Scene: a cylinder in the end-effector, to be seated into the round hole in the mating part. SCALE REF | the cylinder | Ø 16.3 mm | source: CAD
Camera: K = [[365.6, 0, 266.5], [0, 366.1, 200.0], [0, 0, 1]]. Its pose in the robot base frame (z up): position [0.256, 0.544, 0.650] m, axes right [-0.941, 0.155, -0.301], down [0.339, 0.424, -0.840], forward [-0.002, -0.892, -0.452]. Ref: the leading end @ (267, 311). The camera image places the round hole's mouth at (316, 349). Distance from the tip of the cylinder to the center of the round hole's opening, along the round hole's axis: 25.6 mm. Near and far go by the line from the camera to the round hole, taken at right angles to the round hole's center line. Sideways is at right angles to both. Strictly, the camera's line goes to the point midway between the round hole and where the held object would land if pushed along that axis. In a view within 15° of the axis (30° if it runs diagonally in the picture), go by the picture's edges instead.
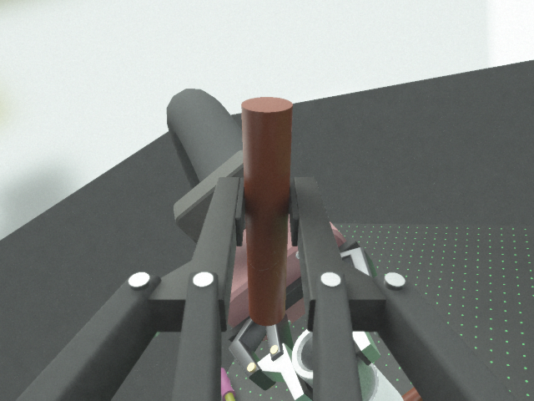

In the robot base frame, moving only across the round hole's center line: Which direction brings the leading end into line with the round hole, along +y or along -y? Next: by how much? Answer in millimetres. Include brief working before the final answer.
Move right ≈ 3.6 mm, along [-0.89, -0.36, 0.28]
Move farther from the camera ≈ -11.9 mm, along [0.35, -0.93, -0.11]
y: 3.6 × -0.36 + -11.9 × -0.93 = 9.8 mm
Final answer: 9.8 mm +y
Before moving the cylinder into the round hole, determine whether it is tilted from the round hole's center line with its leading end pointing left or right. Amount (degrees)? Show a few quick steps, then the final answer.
Leading end at (267, 311)
50 mm back along its center line: (267, 219)
If it were straight, that would be at (193, 238)
The difference has a component of 63.5 px right
At about 2.61 px/mm, that's 63.5 / 2.61 = 24.3 mm
Its rear end leans asin(24.3 / 50) = 29° that way, so its leading end points left
Final answer: 29 degrees left
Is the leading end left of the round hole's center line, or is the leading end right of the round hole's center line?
Left
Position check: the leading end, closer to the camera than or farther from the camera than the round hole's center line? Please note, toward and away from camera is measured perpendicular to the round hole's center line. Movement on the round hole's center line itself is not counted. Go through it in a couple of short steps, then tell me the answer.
Leading end at (267, 311), round hole at (316, 349)
Gap along the axis ≈ 25.6 mm
Pushed straight in, it lands at (297, 341)
Its miss has a component of 19.2 px farther from the camera
Scale that way ≈ 1.61 px/mm
Offset = 19.2 / 1.61 = 11.9 mm
Final answer: Farther
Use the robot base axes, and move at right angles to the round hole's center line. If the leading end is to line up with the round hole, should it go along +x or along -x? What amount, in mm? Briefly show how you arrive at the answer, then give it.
Move right ≈ 3.6 mm, along [-0.89, -0.36, 0.28]
Move farther from the camera ≈ -11.9 mm, along [0.35, -0.93, -0.11]
x: 3.6 × -0.89 + -11.9 × 0.35 = -7.4 mm
Final answer: 7.4 mm -x
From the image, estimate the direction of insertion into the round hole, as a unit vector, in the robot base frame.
[-0.30, 0.00, -0.95]
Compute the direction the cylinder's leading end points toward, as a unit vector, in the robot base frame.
[0.29, -0.10, -0.95]
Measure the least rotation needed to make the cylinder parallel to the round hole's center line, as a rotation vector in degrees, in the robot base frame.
[6, 34, -2]
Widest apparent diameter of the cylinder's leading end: 36 px
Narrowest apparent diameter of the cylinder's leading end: 28 px
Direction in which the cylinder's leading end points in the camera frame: [0.00, 0.85, 0.52]
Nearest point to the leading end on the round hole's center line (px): (285, 317)
